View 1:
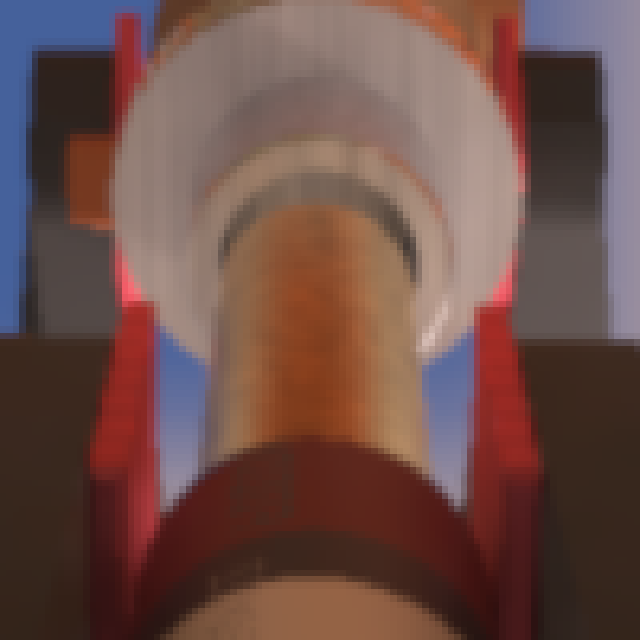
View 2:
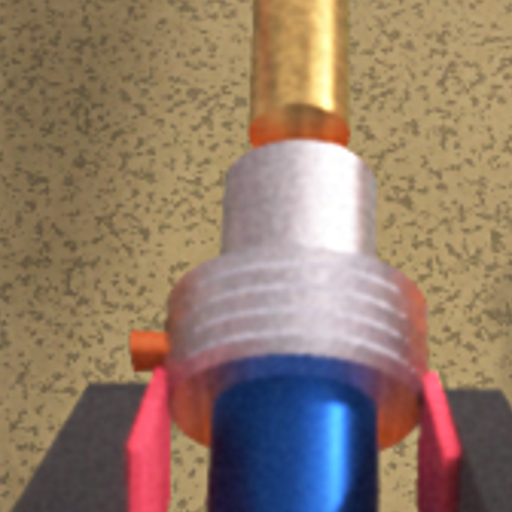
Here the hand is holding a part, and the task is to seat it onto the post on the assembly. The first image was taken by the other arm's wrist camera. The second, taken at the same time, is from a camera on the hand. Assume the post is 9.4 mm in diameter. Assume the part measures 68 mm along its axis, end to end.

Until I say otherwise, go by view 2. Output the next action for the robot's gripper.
It's lined up and straight, so guide it straight on.
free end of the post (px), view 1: (315, 297)
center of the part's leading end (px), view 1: (318, 268)
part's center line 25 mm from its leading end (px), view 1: (315, 151)
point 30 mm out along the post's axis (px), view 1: (316, 151)
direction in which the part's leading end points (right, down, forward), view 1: [-0.01, 0.21, -0.98]
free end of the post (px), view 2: (299, 135)
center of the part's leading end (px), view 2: (300, 184)
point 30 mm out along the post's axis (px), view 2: (294, 428)
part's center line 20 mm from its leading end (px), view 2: (295, 380)
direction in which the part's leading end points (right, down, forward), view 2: [0.02, -0.85, 0.53]
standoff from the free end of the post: 5.7 mm
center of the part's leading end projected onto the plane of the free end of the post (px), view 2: (300, 133)
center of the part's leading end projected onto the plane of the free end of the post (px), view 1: (318, 300)

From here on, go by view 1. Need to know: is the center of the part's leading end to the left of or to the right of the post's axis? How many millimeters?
0.1 mm right

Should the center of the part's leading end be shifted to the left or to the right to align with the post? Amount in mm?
0.1 mm left
